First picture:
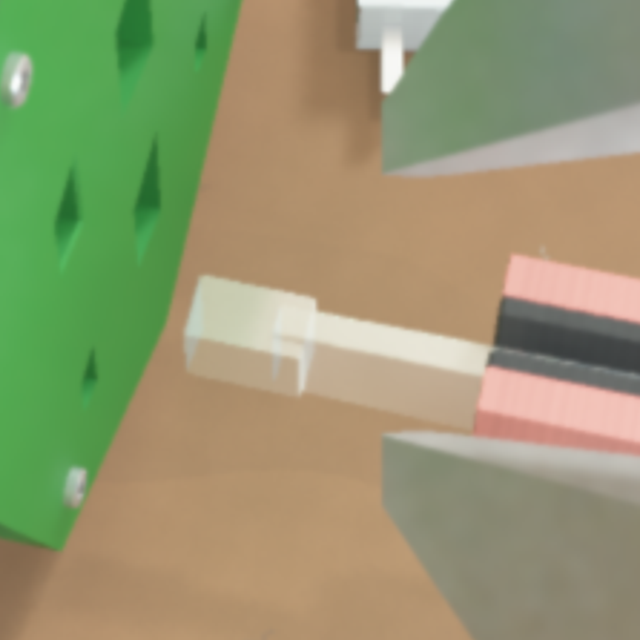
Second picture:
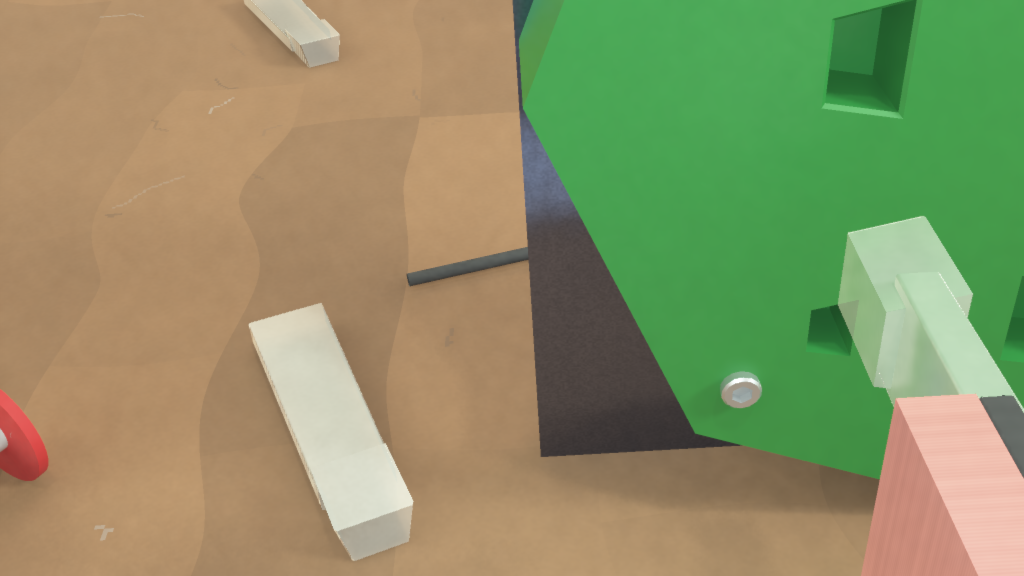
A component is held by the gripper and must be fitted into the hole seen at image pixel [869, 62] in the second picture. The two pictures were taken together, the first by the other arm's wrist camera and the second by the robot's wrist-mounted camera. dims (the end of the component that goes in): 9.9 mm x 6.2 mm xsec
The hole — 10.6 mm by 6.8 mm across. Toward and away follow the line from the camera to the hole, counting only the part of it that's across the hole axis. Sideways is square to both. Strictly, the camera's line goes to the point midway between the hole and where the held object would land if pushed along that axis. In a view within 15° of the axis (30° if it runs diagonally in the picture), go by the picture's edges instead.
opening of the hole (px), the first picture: (68, 218)
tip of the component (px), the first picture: (193, 327)
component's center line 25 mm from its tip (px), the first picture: (443, 381)
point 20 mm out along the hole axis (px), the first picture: (275, 260)
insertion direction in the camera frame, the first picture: [-0.97, -0.20, 0.11]
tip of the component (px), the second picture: (877, 265)
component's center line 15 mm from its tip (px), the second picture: (935, 378)
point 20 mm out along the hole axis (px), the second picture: (949, 175)
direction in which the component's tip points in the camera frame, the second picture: [-0.01, -0.58, 0.82]
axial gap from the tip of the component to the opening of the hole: 12.0 mm
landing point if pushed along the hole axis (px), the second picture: (840, 193)
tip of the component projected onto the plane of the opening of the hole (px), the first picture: (75, 303)

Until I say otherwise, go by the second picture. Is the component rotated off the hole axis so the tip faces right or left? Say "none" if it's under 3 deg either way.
none

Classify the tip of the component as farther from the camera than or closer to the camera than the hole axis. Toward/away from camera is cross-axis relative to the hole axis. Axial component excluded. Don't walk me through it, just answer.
farther

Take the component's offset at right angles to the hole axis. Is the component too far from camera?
Yes

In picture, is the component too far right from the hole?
No

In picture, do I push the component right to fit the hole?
Yes

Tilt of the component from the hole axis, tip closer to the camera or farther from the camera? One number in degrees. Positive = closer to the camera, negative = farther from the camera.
-1
